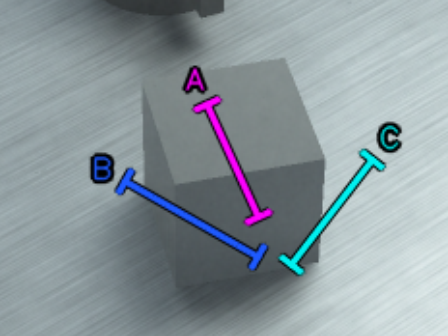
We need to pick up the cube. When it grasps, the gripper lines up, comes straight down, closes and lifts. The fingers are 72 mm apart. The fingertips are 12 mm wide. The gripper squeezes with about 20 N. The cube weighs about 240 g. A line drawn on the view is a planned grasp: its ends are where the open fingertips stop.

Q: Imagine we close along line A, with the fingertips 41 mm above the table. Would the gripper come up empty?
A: No
